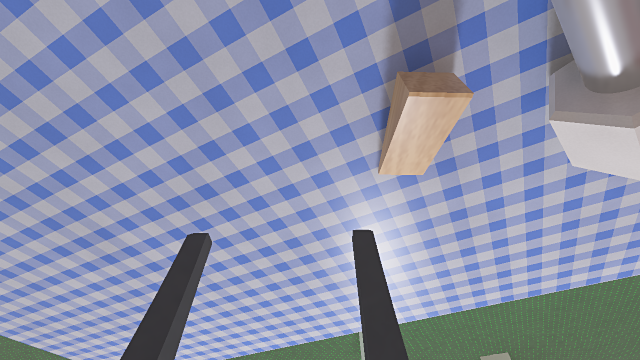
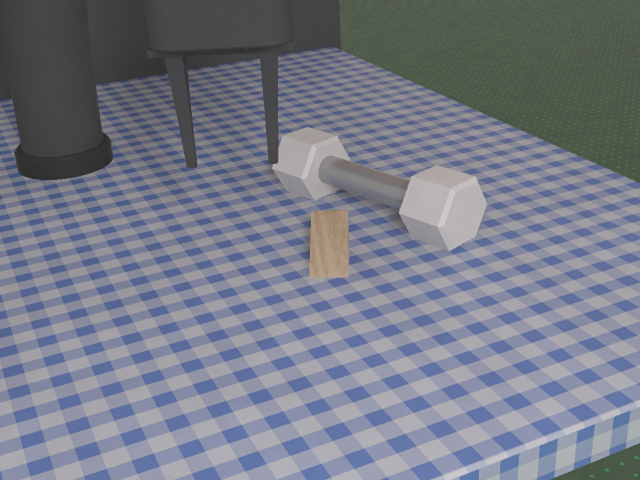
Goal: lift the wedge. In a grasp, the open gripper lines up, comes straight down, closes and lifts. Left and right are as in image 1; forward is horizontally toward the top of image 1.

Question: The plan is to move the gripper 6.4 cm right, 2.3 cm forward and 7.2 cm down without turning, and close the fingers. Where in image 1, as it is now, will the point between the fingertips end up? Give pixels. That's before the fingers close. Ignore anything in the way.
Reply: (422, 89)

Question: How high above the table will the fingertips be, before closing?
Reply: 0.3 cm

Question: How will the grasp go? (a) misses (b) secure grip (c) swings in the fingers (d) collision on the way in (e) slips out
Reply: b

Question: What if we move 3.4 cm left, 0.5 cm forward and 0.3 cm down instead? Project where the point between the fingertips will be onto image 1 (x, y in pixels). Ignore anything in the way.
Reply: (183, 220)

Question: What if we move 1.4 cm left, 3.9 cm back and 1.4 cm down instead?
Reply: (261, 266)

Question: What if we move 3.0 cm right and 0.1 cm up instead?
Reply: (365, 237)

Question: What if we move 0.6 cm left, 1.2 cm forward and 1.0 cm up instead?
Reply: (252, 235)
